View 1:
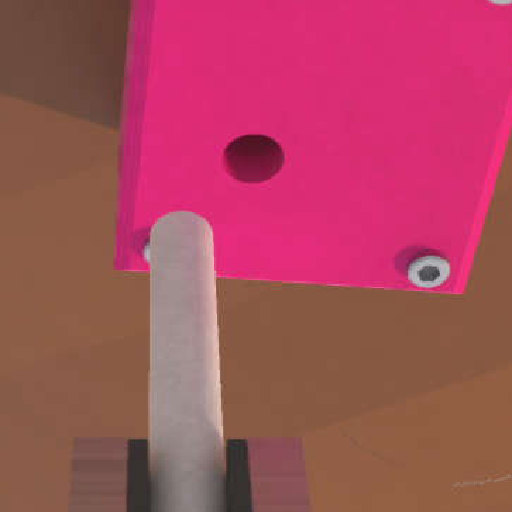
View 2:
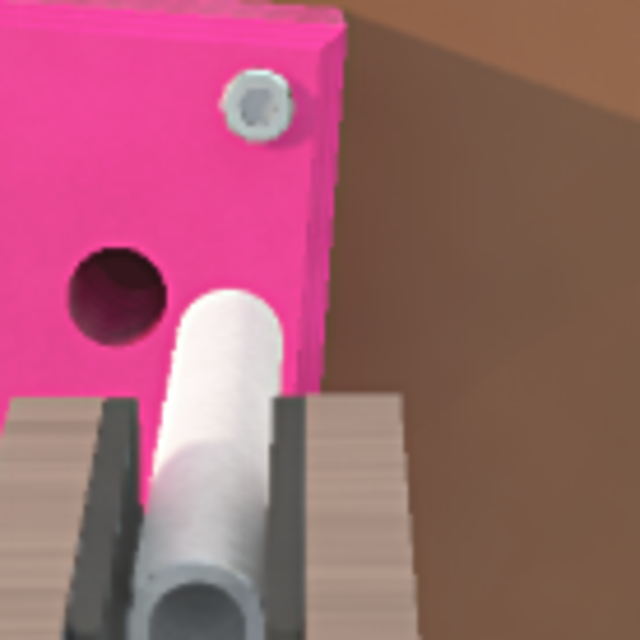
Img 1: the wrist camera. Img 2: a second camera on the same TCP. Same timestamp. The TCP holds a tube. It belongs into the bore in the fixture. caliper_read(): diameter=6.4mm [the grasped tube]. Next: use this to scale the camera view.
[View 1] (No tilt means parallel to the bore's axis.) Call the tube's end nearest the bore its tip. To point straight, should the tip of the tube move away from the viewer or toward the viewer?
toward

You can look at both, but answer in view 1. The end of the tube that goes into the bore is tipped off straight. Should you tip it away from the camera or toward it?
toward

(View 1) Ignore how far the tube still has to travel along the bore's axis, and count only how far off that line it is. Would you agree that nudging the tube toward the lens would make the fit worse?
Yes

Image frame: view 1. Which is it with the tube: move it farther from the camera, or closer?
Move it farther from the camera, 1.2 mm.

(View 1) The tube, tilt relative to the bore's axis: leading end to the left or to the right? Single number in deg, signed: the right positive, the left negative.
-1

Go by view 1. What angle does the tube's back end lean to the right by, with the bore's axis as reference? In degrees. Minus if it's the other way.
1

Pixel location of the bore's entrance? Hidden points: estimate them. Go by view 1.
(253, 158)

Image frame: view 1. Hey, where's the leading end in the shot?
(181, 237)

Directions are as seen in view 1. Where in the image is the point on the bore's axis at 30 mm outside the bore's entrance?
(263, 351)

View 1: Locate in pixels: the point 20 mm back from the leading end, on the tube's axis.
(184, 360)

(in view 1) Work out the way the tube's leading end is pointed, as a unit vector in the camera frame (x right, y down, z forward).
[0.00, -0.61, 0.79]

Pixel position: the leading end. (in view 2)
(230, 341)

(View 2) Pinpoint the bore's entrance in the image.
(117, 297)

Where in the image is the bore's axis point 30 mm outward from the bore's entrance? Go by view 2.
(85, 373)

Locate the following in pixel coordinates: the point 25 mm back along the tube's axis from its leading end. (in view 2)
(216, 461)

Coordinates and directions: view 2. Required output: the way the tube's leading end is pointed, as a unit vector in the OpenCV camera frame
[0.02, -0.15, 0.99]

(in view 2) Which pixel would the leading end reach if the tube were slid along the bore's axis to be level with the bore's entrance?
(234, 307)

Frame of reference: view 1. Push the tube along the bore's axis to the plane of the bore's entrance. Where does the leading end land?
(181, 152)
